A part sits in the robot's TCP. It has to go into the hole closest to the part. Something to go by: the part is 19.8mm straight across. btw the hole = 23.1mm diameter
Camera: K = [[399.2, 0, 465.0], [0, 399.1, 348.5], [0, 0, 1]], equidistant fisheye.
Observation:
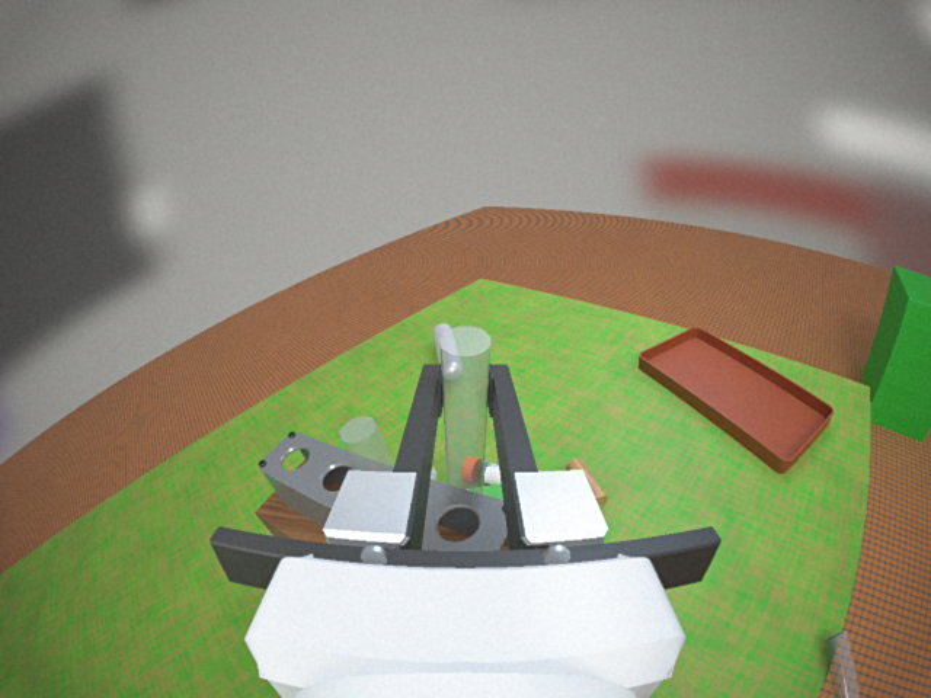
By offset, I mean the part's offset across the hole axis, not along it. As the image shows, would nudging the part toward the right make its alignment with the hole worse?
Yes

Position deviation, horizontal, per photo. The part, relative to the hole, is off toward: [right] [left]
Right

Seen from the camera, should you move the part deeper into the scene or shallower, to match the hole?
Shallower

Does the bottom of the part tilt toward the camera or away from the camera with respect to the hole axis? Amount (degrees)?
8° away

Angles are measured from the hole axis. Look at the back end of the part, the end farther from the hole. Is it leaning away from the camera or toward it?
Toward it

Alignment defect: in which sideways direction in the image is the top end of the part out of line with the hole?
Right

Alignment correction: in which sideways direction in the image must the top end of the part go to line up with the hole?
Left
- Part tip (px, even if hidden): (465, 490)
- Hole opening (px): (457, 522)
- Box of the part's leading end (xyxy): [449, 478, 481, 503]
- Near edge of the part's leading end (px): (469, 503)
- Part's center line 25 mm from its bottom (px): (465, 464)
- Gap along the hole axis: 3.1 mm
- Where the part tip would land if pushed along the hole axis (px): (466, 493)
